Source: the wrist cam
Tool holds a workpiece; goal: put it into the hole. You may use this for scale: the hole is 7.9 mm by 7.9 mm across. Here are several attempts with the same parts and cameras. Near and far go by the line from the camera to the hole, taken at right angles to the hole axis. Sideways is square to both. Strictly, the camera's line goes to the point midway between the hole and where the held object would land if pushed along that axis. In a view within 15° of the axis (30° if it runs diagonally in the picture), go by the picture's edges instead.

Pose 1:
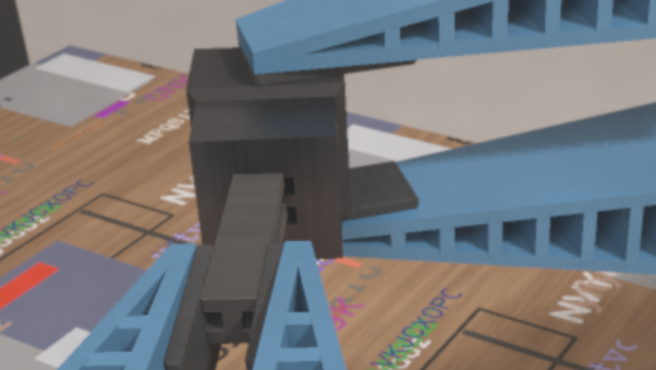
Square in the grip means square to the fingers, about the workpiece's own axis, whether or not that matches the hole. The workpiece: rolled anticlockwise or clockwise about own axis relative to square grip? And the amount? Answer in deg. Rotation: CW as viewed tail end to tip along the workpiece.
0.0°
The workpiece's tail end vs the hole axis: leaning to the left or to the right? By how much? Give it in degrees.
left, 4.1°
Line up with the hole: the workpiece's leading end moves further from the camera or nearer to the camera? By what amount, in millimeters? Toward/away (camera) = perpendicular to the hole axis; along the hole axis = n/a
further, 1 mm
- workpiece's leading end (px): [260, 194]
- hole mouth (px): [268, 202]

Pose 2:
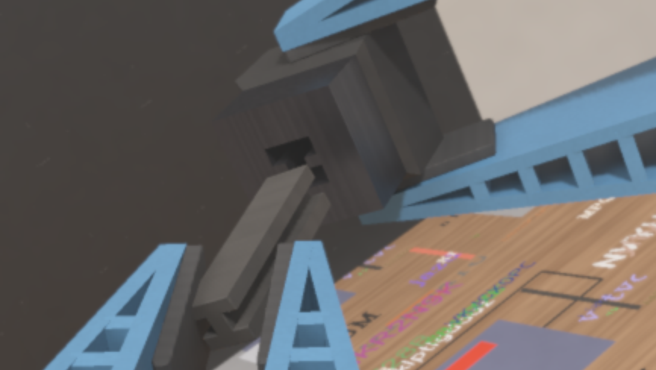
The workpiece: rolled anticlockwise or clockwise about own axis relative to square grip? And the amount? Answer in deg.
anticlockwise, 25.7°
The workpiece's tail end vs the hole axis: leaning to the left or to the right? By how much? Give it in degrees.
right, 4.5°
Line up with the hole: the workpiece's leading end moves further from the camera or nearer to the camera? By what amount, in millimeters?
further, 3 mm
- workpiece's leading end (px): [299, 190]
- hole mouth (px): [297, 165]

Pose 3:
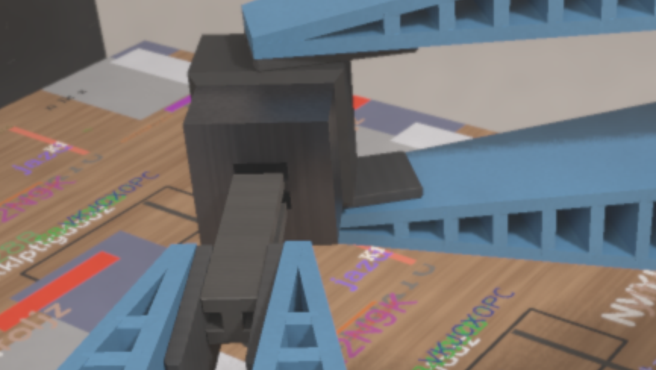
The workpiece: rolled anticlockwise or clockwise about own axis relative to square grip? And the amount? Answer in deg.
0.0°
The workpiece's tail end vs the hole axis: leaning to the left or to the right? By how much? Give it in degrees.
0.0°
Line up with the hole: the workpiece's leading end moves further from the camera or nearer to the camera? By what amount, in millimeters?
0 mm
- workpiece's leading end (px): [260, 194]
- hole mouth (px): [262, 186]

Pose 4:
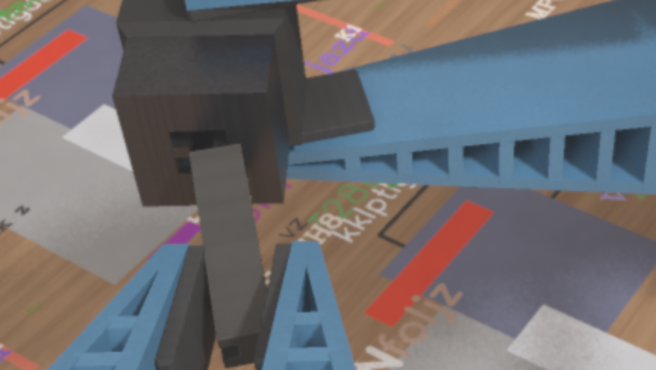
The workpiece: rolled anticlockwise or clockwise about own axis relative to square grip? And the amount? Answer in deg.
clockwise, 1.0°
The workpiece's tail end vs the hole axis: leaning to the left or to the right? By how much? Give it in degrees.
right, 13.5°
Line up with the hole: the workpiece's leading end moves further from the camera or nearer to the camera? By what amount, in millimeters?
0 mm
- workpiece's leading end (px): [218, 163]
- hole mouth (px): [201, 152]

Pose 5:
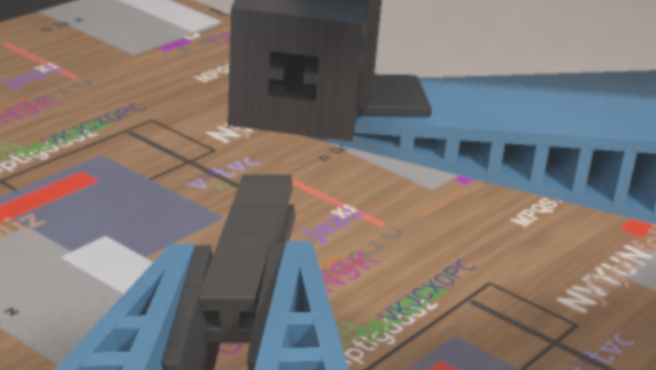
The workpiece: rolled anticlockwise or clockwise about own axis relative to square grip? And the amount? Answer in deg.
0.0°
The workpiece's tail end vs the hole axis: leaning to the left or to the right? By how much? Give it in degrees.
left, 0.5°
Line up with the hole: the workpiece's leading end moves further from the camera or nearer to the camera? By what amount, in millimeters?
nearer, 6 mm
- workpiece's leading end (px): [269, 195]
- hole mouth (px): [293, 76]

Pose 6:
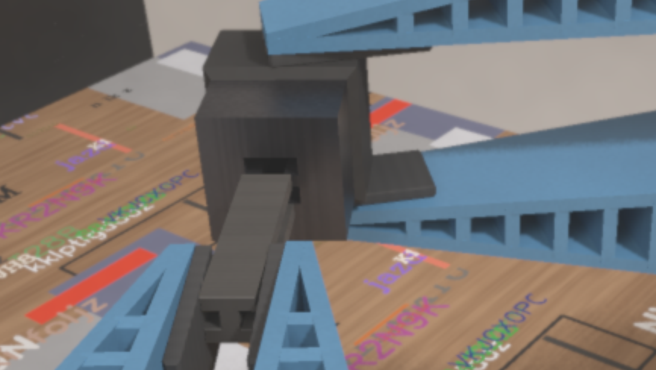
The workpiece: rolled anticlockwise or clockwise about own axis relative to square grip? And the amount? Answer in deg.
0.0°
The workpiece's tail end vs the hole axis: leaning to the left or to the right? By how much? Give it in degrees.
0.0°
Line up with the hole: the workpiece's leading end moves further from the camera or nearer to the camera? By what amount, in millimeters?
0 mm
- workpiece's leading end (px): [268, 195]
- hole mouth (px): [272, 181]

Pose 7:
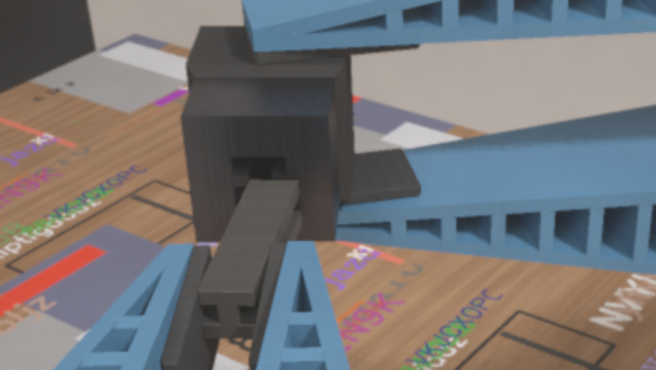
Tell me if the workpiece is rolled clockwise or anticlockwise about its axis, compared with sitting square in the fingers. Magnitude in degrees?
clockwise, 0.1°
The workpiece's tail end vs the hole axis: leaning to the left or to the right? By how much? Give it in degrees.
left, 5.5°
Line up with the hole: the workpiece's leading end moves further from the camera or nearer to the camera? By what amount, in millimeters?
nearer, 2 mm
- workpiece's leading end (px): [276, 201]
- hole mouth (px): [260, 181]
